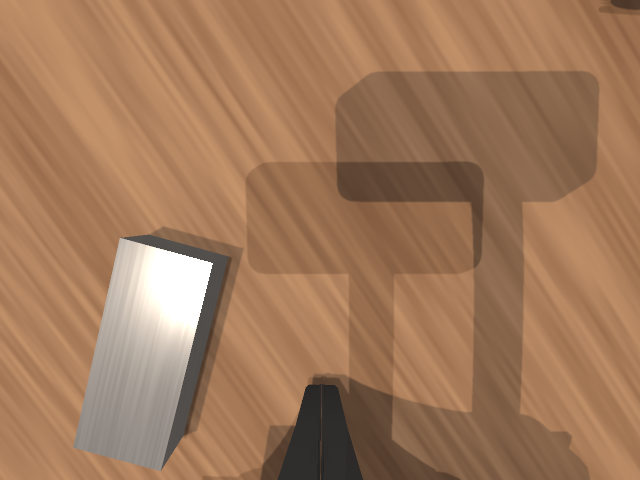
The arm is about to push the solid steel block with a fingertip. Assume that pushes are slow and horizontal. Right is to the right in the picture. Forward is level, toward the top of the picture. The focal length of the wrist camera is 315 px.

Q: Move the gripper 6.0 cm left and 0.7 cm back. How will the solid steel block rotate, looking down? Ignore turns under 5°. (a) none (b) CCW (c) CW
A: c

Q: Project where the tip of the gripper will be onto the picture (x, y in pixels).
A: (139, 408)

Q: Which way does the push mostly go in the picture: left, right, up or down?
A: left

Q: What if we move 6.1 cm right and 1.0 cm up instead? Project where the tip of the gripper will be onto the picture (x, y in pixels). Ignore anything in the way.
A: (531, 410)

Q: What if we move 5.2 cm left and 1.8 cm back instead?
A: (164, 439)
